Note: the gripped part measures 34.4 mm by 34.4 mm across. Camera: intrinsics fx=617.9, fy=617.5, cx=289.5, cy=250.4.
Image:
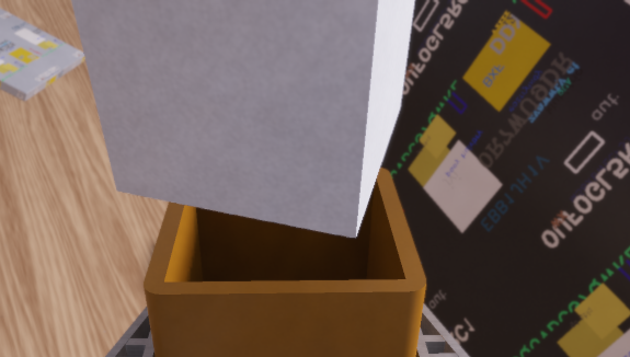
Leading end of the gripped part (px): (270, 152)
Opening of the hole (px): (284, 219)
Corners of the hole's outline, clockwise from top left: (192, 174), (374, 173), (405, 279), (164, 282)
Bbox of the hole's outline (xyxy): [164, 173, 405, 282]
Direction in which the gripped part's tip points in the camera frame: [0.00, 0.73, 0.68]
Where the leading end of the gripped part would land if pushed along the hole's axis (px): (272, 222)
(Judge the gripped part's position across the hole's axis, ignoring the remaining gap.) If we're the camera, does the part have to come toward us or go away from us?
away from us
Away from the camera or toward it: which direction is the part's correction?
Away from the camera.
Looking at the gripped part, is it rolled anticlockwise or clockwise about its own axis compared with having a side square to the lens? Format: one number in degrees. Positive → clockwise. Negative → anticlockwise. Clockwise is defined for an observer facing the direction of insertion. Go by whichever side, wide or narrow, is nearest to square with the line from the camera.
19.0
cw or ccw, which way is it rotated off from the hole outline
cw
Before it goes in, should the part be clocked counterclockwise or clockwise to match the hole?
counterclockwise
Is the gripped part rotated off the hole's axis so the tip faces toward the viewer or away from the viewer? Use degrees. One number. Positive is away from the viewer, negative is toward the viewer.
9.7
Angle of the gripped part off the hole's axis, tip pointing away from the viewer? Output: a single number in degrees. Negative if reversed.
9.7
